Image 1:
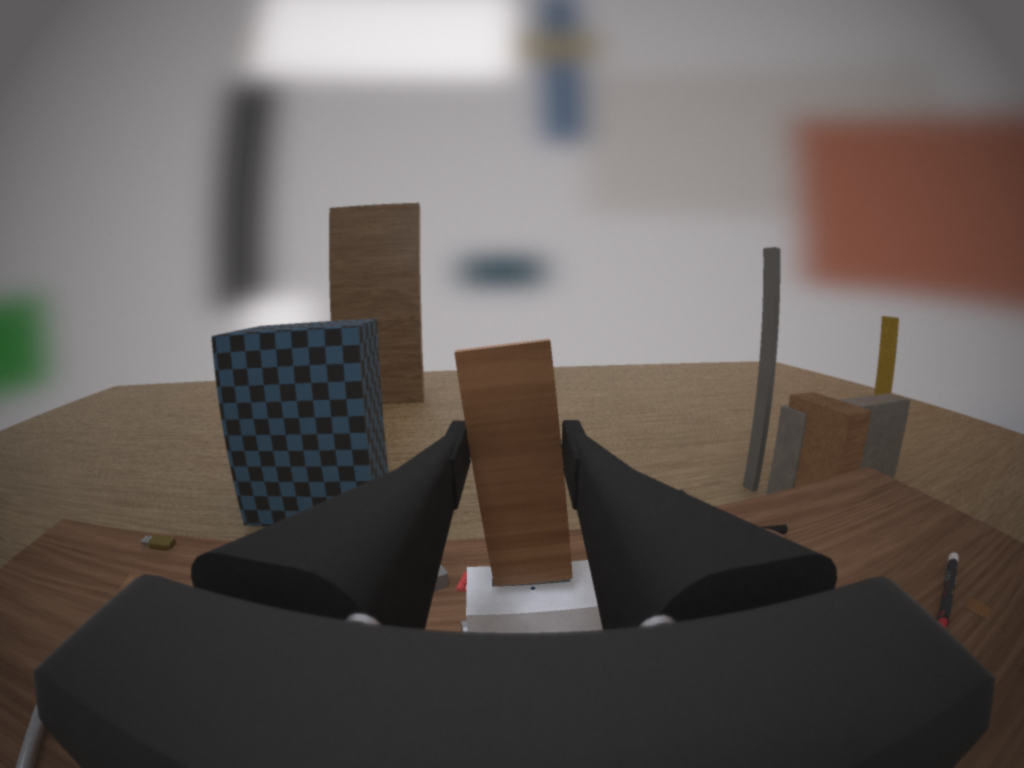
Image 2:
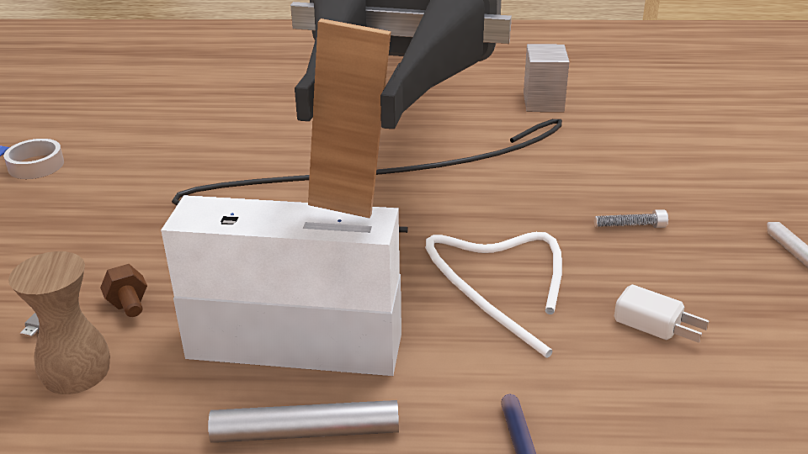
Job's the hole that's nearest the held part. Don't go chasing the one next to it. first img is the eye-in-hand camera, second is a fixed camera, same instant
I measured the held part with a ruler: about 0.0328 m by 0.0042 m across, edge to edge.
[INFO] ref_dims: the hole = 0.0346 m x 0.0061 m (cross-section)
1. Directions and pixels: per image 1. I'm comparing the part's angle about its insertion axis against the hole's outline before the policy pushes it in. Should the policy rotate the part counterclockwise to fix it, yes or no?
Yes.
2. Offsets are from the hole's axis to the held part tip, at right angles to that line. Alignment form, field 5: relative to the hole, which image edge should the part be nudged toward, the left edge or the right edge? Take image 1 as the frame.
Left edge
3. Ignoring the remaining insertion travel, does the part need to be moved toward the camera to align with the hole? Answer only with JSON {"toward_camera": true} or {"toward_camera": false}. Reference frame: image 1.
{"toward_camera": false}
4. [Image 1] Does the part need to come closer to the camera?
No.
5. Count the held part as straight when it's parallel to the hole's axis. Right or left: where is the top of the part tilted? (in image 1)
left
